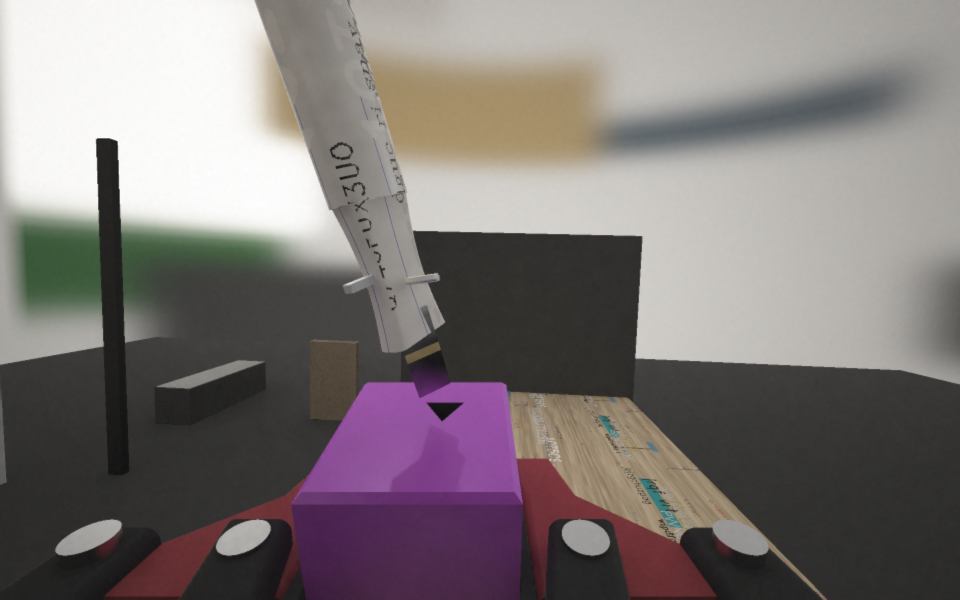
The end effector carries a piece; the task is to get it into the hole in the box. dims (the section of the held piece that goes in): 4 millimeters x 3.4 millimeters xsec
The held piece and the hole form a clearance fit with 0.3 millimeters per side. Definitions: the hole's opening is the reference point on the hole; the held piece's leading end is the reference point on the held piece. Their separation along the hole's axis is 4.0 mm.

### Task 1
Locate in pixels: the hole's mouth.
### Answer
(444, 408)
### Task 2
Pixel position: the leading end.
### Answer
(431, 387)
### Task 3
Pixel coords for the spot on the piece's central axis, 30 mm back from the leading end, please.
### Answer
(341, 108)
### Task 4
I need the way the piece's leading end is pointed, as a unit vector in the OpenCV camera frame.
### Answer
[0.25, 0.93, 0.26]
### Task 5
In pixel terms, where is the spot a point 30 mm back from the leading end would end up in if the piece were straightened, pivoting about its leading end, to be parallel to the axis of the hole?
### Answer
(421, 97)
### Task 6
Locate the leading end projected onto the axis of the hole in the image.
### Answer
(443, 379)
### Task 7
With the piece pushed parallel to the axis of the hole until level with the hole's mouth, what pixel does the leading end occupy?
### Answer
(433, 418)
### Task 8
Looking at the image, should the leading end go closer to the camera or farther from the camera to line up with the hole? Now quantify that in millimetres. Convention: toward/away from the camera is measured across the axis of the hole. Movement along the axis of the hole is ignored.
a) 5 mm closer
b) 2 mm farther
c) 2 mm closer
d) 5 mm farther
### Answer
b
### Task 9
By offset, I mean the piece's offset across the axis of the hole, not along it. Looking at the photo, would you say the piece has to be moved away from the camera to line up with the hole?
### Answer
Yes
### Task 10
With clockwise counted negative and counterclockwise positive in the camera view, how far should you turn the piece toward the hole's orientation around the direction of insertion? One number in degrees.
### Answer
+31.0°
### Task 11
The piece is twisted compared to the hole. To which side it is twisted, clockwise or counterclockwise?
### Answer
Clockwise
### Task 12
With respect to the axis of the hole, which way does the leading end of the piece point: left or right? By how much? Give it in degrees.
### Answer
right, 14.5 degrees
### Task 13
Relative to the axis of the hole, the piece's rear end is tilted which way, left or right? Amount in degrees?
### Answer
left, 14.5 degrees
